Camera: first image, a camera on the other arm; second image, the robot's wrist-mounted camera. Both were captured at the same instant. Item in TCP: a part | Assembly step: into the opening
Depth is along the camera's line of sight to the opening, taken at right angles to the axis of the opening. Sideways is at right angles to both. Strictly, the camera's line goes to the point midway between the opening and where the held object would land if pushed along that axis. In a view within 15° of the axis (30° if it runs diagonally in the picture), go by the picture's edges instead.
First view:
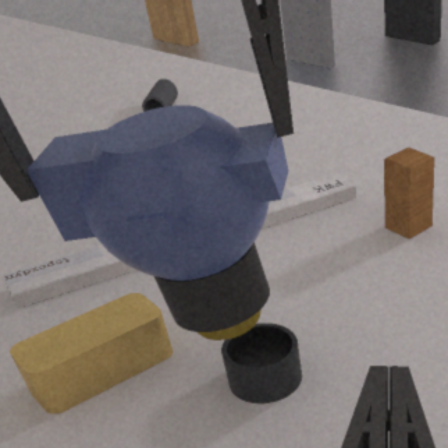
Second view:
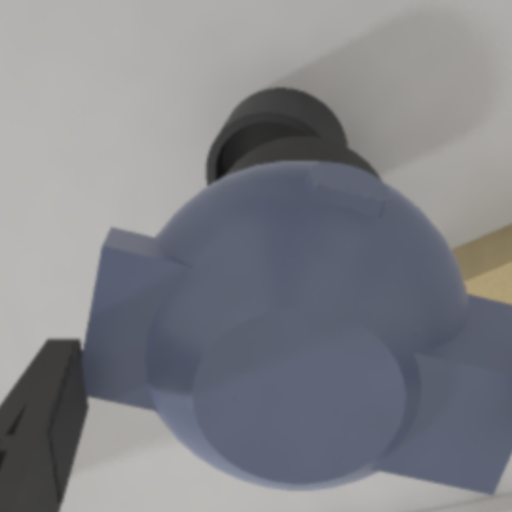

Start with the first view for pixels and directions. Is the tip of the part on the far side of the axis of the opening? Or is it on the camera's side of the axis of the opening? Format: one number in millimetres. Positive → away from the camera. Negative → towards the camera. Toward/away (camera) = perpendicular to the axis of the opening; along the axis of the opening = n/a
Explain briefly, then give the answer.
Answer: The first view: tip at [229, 319], opening at [259, 345]
The second view: tip at [303, 203], opening at [272, 178]
Let g be the gap along the axis, d the offset away from the first view's camera, and s the offset to the right in the first view
s ≈ -8.9 mm
In the first view it looks 10.7 mm out along the axis: 0.79 g + 0.62 d + 0.01 s = 10.7
In the second view it looks 1.6 mm out along the axis: 0.41 g + 0.82 d + 0.39 s = 1.6
Solving: g = 14.5 mm, d = -1.1 mm
=> -1.1
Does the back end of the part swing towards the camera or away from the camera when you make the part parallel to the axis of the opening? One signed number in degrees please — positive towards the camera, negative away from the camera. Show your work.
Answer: If it were straight, the part would be seen about 54° from end-on
It's seen about 57° from end-on
Its back end leans 57 - 54 = 3° away from the camera, so its tip points towards the camera
=> 3
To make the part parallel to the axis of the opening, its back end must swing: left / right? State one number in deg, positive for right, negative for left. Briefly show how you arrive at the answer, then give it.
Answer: Tip at [229, 319]
50 mm back along its center line: [176, 187]
If it were straight, that would be at [200, 186]
The difference has a component of 24.1 px left
At about 3.4 px/mm, that's 24.1 / 3.4 = 7.1 mm
Its back end leans asin(7.1 / 50) = 8° that way, so its tip points right
=> 8
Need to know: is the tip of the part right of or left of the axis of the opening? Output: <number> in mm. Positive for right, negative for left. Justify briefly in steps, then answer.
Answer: Tip at [229, 319], opening at [259, 345]
Gap along the axis ≈ 14.4 mm
Pushed straight in, it lands at [235, 351]
Its miss has a component of 24.6 px left
Scale that way ≈ 2.76 px/mm
Offset = 24.6 / 2.76 = 8.9 mm
=> -8.9
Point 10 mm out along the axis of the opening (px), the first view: [255, 324]
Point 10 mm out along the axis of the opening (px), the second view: [263, 196]
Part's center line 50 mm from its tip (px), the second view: [300, 336]
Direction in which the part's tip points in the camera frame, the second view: [-0.01, -0.58, 0.81]
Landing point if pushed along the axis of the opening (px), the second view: [314, 176]
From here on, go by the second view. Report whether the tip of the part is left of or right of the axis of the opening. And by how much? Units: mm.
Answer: Right, 7.8 mm
